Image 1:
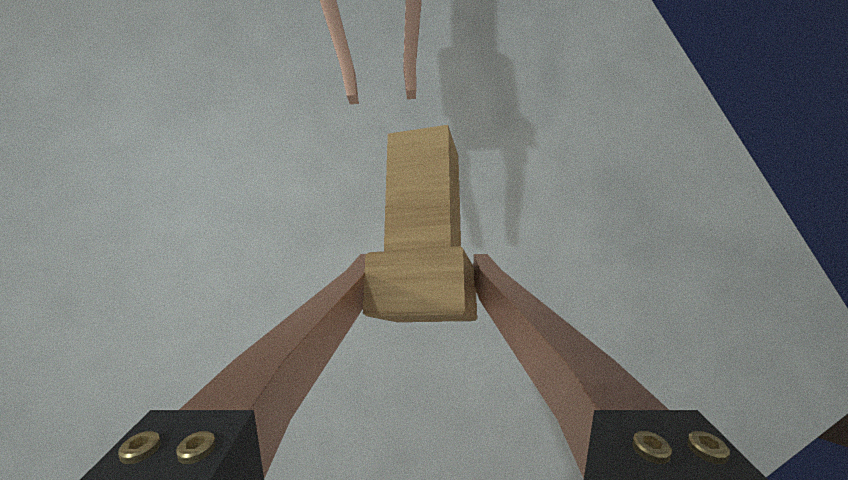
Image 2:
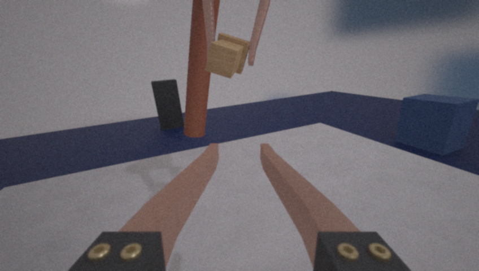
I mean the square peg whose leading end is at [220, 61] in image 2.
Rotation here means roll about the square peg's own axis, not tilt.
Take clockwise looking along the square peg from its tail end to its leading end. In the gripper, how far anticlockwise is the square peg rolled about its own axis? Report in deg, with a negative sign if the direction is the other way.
14

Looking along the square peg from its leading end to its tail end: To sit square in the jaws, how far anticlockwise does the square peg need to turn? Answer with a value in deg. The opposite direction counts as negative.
14

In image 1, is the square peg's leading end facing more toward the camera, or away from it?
Away

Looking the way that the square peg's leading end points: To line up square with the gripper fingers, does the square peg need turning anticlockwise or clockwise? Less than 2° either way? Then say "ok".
Clockwise

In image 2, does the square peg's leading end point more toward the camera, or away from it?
Toward
